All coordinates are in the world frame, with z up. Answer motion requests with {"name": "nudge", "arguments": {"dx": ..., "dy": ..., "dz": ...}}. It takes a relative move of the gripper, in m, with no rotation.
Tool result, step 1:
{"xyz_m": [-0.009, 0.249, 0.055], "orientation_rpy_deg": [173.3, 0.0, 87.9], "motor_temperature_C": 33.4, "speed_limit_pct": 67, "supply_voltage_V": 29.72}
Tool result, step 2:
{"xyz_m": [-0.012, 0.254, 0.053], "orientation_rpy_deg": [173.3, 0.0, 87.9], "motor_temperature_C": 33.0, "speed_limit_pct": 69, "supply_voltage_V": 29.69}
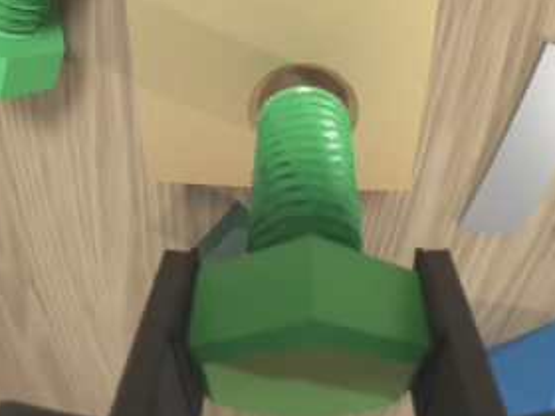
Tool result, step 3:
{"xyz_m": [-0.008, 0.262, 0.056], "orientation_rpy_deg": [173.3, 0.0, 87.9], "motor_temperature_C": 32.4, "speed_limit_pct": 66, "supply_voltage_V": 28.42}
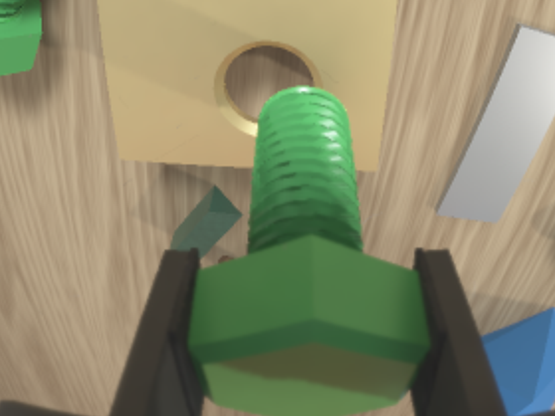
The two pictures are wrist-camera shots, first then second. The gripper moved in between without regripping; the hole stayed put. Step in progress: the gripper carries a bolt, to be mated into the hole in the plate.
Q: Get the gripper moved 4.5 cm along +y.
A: {"name": "nudge", "arguments": {"dx": 0.000, "dy": 0.045, "dz": 0.000}}

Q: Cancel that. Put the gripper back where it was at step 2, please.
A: {"name": "nudge", "arguments": {"dx": -0.004, "dy": -0.008, "dz": -0.003}}
